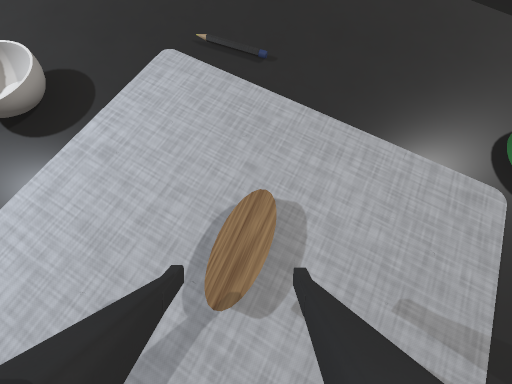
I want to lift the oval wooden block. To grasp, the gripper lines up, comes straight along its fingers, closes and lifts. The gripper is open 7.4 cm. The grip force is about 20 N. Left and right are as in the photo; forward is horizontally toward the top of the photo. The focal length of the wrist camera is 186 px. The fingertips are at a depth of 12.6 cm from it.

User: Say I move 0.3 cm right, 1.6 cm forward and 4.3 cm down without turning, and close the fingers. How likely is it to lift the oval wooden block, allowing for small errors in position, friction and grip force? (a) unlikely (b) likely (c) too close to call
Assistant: c
